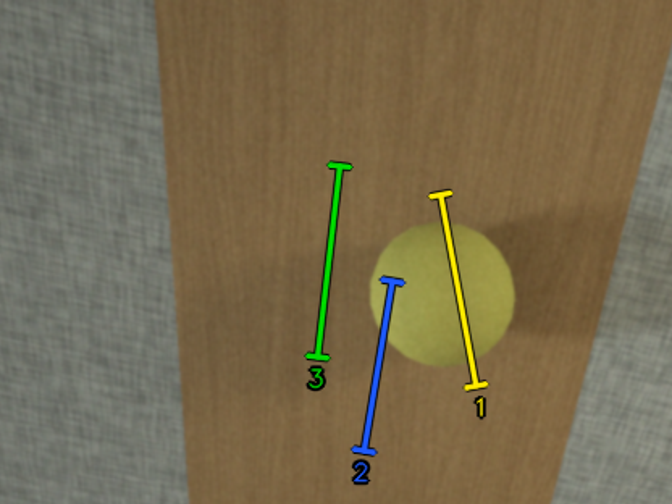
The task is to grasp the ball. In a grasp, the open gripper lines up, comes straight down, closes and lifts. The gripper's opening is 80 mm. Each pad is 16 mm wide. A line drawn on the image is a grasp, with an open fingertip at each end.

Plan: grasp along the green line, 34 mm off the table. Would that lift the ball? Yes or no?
No
